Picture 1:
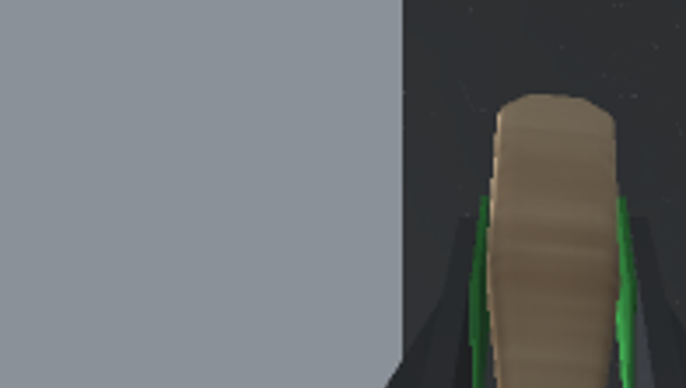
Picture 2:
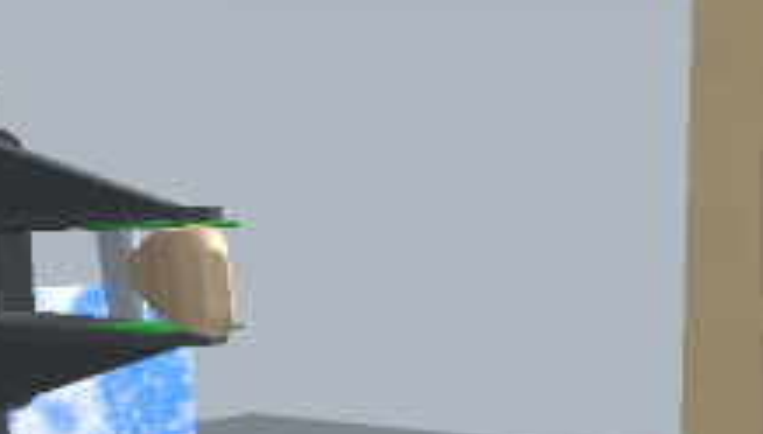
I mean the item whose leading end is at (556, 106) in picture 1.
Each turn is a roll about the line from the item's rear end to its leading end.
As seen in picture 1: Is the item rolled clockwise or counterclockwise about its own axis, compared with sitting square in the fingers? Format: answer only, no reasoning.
Clockwise

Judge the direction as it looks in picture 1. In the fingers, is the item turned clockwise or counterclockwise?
Clockwise

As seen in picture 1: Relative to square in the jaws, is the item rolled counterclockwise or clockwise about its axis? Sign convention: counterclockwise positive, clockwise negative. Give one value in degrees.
-6.1

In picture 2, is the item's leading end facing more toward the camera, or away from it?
Toward
